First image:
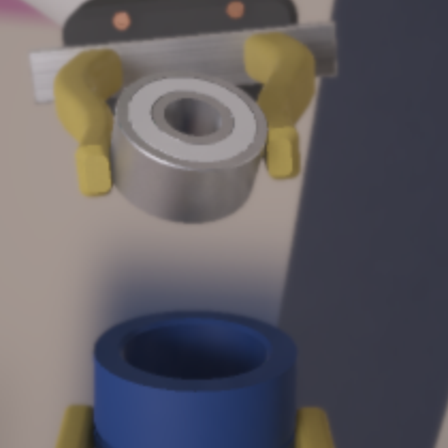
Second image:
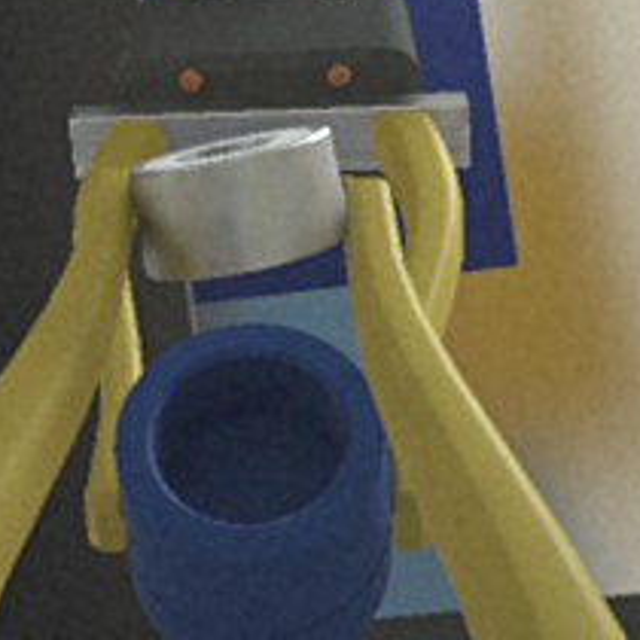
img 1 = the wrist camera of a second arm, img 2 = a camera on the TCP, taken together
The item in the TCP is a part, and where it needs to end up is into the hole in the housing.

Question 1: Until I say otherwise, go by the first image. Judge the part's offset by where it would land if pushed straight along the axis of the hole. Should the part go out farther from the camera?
No
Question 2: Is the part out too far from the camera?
Yes
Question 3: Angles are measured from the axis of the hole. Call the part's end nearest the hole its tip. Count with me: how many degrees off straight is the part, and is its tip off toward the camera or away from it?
32 degrees, away from the camera.
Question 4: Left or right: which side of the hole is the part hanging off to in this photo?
left
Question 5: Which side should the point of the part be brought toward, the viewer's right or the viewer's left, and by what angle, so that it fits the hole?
The viewer's right, 9°
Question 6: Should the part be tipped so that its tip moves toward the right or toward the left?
Its tip should move toward the right.
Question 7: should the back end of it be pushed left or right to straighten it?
left
